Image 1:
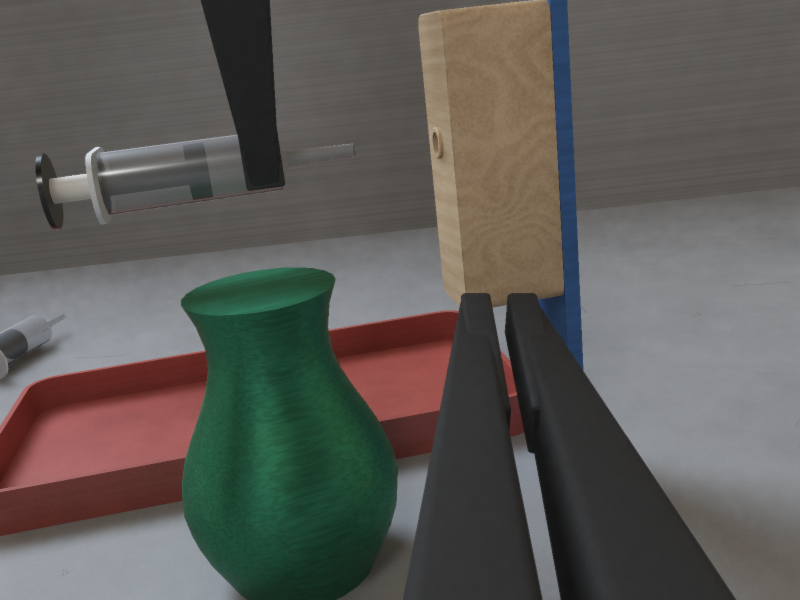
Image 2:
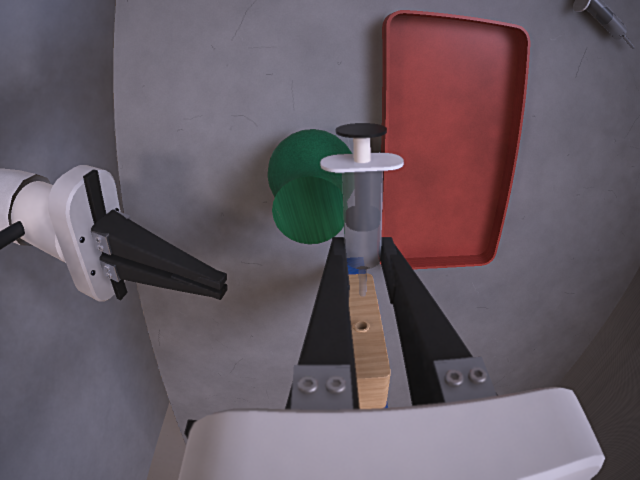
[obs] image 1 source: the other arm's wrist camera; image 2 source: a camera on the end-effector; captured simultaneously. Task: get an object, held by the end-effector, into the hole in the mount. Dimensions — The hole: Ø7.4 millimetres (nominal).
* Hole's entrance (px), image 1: (435,143)
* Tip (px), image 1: (354,149)
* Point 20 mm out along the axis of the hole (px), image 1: (375,151)
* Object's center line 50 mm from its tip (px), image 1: (196,171)
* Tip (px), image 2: (362,294)
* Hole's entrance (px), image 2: (361,325)
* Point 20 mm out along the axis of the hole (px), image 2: (361,301)
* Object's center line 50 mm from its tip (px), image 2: (362,216)
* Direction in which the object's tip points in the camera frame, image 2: [0.07, 0.85, 0.52]
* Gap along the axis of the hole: 27.0 mm
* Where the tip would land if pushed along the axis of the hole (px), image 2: (362,327)
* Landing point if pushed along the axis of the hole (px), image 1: (434,138)
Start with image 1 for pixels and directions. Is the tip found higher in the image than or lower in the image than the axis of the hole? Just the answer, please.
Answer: Higher
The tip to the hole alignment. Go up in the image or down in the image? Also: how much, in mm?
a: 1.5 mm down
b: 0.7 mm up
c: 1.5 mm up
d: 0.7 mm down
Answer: a
